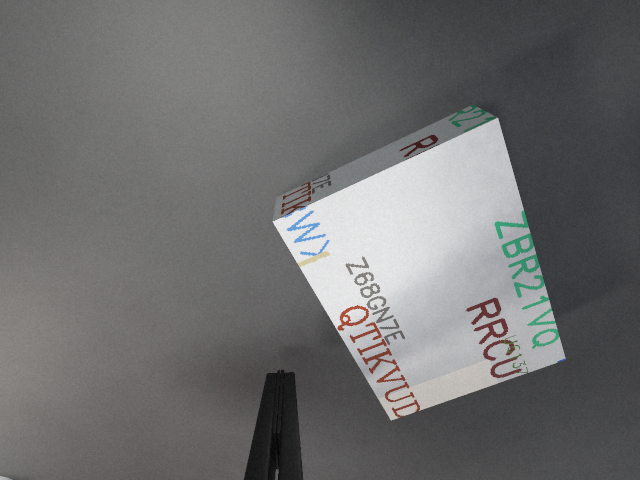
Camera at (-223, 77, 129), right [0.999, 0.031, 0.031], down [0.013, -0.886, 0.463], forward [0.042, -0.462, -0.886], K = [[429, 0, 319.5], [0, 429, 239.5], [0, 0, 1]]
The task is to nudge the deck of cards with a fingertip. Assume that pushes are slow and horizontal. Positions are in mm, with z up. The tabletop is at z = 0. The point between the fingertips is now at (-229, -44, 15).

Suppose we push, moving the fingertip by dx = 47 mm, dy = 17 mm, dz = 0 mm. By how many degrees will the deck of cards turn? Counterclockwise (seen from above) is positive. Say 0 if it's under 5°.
20

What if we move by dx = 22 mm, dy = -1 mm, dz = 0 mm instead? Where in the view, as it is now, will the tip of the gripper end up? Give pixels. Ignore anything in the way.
(341, 388)
